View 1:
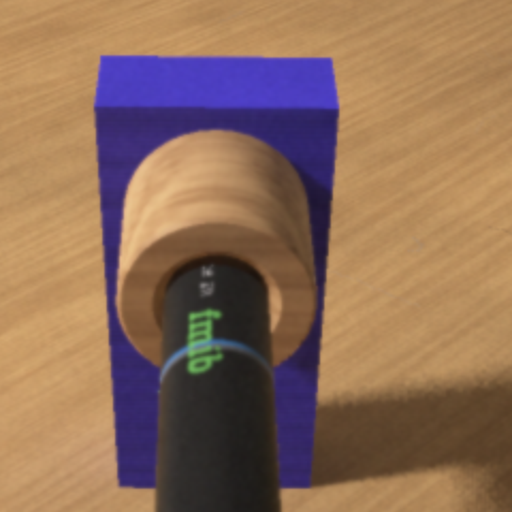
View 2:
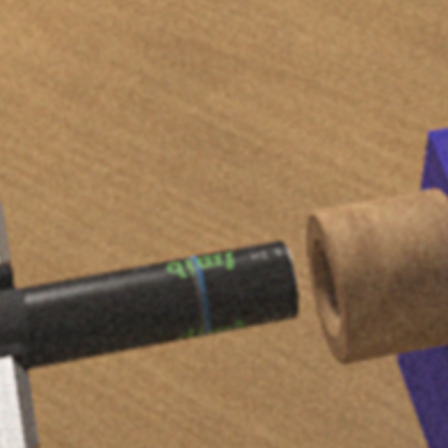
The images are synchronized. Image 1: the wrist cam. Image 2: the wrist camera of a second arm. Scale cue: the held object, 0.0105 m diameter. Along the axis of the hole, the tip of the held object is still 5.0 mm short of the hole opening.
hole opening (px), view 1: (216, 306)
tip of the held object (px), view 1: (216, 308)
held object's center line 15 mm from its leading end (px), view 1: (217, 406)
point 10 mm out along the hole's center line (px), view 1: (217, 367)
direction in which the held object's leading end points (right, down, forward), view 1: [-0.02, -0.70, 0.72]
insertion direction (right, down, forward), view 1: [-0.02, -0.70, 0.72]
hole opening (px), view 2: (325, 287)
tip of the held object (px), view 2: (290, 278)
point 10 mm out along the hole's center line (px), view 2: (253, 301)
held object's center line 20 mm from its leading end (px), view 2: (142, 306)
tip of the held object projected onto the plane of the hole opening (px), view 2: (326, 272)
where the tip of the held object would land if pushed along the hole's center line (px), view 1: (216, 279)

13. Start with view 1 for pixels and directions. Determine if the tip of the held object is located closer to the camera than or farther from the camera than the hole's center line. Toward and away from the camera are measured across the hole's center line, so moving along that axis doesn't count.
closer

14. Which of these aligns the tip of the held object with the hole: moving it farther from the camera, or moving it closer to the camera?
farther
